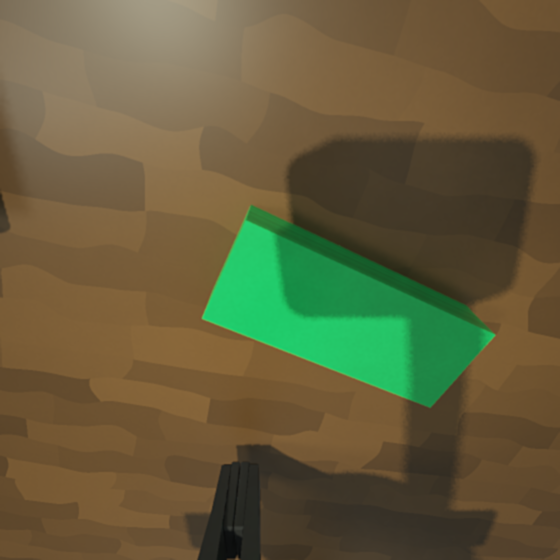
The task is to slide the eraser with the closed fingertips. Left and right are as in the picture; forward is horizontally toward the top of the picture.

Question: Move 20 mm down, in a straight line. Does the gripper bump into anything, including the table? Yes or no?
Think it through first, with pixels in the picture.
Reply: Path of the gripper's tip: [242, 476] to [248, 418]
Height above the table: 7 mm to -13 mm
After 9 mm, a finger hits the table at [250, 436].
Answer: Yes

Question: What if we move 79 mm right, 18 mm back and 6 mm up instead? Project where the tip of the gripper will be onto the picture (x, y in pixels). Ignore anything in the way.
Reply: [523, 536]

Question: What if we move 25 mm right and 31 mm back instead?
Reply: [326, 541]
